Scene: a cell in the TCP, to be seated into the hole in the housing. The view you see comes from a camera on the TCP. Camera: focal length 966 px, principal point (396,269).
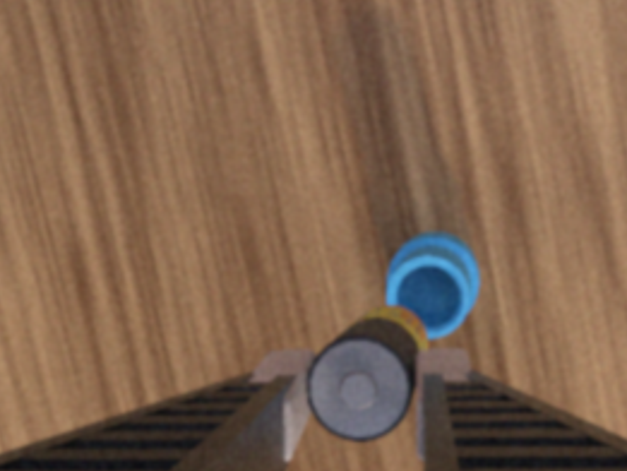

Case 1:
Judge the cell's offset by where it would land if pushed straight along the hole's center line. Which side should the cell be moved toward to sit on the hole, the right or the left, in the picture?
right

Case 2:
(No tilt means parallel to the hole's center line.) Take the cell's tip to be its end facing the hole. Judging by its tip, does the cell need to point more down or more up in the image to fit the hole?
up

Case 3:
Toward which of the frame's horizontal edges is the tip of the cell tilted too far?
Toward the bottom edge
